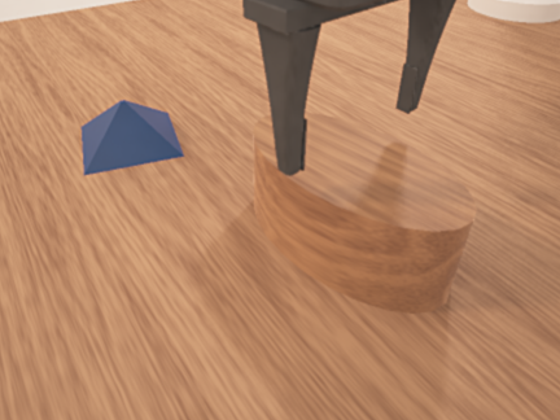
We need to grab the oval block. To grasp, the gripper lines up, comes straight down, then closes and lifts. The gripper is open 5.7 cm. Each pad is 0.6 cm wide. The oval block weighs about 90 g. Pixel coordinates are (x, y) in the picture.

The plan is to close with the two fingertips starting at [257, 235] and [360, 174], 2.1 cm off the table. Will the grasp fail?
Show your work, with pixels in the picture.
Way in: a finger hits the oval block at [372, 140].
Answer: Yes.
